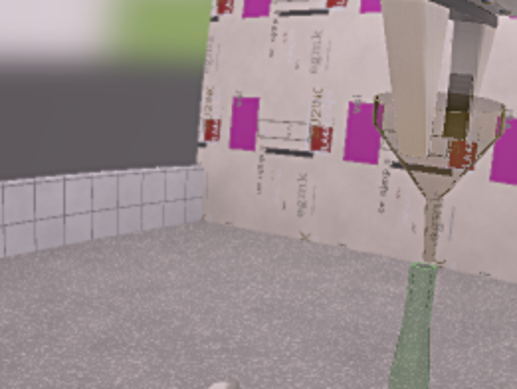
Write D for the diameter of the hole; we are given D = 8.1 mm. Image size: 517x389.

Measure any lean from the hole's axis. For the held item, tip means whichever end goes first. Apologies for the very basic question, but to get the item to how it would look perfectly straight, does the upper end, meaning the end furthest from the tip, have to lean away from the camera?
Yes
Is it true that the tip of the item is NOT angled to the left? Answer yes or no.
yes
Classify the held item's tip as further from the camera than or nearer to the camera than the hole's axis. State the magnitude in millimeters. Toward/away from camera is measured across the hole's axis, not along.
Can't tell exactly from this view: somewhere between 12.0 mm nearer and 5.0 mm further. A closer look or another angle would help.
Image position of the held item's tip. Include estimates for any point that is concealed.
(428, 260)
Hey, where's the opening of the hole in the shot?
(423, 265)
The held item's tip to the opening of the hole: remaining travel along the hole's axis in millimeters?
4.2 mm
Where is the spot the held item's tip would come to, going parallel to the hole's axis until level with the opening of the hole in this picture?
(427, 269)
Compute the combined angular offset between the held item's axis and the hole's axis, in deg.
13°
